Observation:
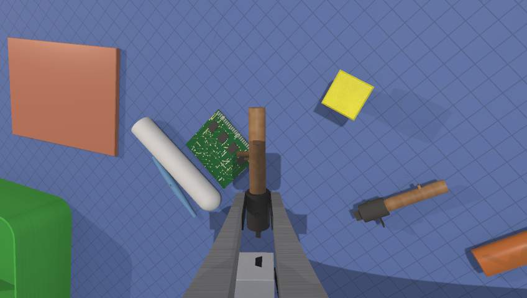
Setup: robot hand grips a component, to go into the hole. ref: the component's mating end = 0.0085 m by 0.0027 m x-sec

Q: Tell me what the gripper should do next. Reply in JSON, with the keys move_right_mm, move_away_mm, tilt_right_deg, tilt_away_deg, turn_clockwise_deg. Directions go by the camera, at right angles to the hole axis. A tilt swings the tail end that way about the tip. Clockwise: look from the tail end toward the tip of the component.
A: {"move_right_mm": 0.0, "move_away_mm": 0.2, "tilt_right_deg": 0, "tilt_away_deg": -5, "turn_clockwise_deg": 0}

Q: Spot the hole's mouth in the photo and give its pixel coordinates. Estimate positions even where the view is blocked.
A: (258, 261)

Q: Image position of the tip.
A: (258, 234)

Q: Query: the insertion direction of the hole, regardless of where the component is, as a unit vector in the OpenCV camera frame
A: [0.01, 0.96, 0.28]

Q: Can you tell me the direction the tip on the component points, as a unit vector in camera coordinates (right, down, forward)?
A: [0.01, 0.98, 0.19]

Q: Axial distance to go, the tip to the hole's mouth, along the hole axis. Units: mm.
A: 18 mm

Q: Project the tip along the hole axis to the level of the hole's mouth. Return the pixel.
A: (258, 261)

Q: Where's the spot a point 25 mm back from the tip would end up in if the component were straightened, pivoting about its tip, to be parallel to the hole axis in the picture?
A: (257, 194)
